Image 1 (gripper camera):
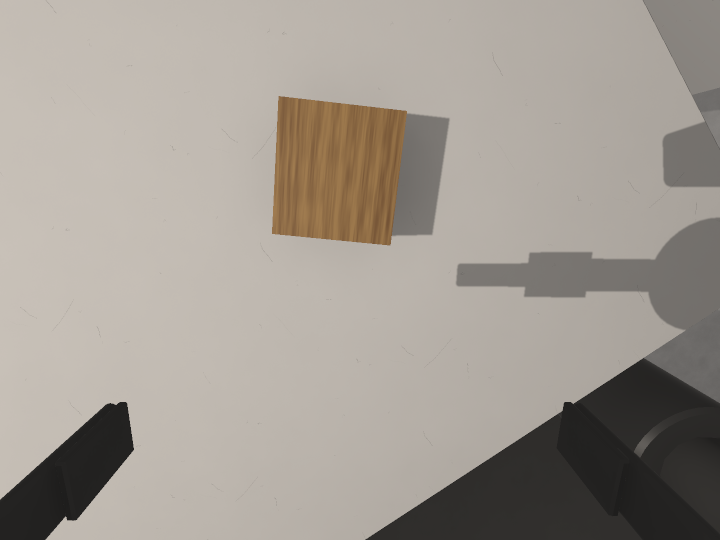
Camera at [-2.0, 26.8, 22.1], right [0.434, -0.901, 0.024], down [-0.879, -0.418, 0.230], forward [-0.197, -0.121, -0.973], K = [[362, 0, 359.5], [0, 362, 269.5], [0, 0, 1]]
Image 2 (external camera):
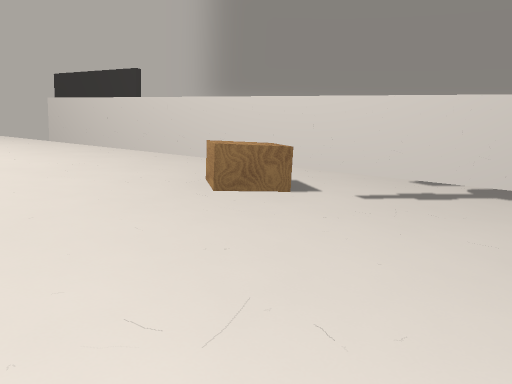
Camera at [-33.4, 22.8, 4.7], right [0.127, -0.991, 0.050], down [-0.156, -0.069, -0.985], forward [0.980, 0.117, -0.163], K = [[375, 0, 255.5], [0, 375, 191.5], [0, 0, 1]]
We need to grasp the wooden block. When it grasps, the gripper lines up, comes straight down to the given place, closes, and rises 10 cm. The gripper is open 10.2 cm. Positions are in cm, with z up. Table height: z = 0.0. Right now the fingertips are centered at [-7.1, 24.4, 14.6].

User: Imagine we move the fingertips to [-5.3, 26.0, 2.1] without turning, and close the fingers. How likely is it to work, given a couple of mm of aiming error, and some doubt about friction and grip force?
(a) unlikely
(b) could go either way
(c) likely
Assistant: b

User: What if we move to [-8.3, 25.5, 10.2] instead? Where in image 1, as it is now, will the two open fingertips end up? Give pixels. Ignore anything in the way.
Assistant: [164, 361] and [448, 361]

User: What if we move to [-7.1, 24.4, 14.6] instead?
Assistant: [130, 427] and [557, 426]
